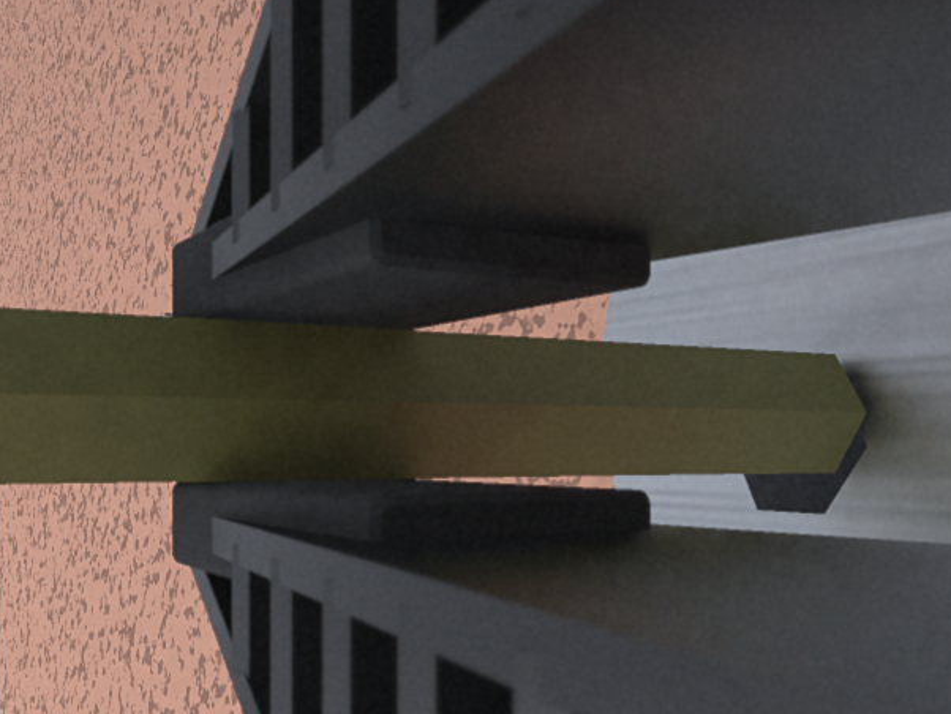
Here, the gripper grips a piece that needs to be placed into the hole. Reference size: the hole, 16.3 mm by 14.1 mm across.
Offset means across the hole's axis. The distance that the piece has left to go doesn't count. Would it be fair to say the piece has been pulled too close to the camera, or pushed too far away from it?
pulled
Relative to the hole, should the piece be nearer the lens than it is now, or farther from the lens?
Farther
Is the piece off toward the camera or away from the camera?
toward the camera
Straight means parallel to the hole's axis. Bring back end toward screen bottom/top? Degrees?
Toward screen top, 8°
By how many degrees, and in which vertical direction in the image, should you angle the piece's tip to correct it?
8° down
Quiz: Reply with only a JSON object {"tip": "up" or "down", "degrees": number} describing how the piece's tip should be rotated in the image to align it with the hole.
{"tip": "down", "degrees": 8}
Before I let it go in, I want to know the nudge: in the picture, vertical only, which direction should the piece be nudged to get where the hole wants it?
Down
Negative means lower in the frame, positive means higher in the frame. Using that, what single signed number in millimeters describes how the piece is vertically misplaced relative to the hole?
+4 mm
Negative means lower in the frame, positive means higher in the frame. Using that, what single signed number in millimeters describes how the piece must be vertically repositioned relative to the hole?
-4 mm
